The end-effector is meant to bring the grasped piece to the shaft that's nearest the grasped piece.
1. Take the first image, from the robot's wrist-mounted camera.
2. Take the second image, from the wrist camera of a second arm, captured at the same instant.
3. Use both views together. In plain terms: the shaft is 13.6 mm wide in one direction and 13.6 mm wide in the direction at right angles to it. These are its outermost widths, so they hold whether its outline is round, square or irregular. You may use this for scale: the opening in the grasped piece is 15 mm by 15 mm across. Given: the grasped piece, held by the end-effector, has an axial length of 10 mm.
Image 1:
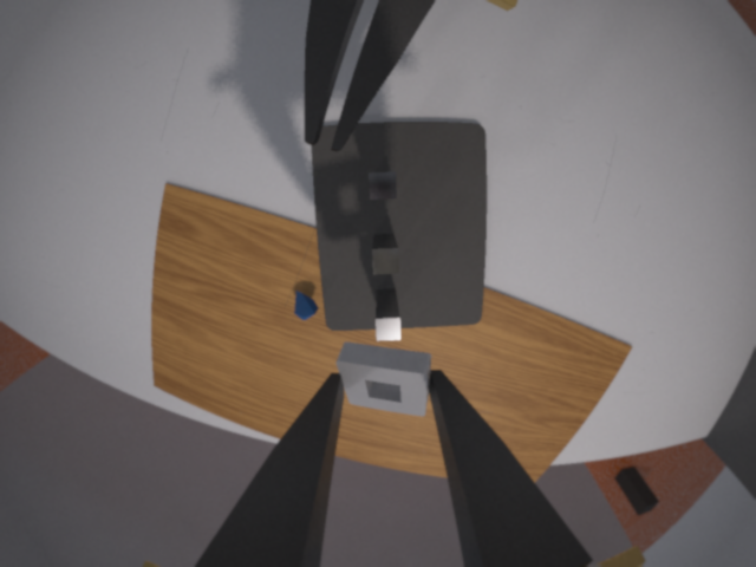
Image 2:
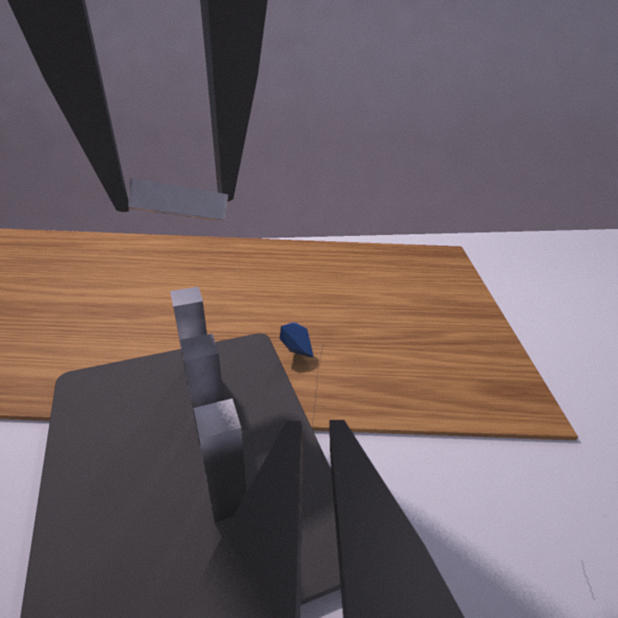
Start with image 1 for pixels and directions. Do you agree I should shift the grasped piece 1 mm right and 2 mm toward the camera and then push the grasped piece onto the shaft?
No. Tilt the grasped piece's back end 15° right and 23° toward the camera, pivoting on its leading end. Then make that move, and slide it straight on.
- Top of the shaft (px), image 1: (388, 329)
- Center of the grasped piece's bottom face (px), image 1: (389, 372)
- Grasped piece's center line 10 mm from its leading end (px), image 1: (383, 391)
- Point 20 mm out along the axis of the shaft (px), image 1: (389, 346)
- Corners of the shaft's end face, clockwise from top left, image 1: (375, 318), (400, 317), (400, 339), (376, 340)
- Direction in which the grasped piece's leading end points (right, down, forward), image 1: [0.23, -0.65, 0.72]
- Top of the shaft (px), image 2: (186, 296)
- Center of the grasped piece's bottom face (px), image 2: (174, 214)
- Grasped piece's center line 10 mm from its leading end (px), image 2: (177, 190)
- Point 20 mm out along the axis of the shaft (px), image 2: (180, 259)
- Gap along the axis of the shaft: 41 mm
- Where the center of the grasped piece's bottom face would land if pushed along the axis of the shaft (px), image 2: (187, 294)
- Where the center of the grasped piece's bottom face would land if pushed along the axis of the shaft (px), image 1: (387, 331)

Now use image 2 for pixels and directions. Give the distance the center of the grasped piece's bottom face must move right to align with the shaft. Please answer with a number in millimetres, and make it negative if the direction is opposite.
-1

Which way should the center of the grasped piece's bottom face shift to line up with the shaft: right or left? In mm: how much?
Left, 1 mm

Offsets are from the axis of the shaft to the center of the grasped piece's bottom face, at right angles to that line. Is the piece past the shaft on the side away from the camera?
Yes
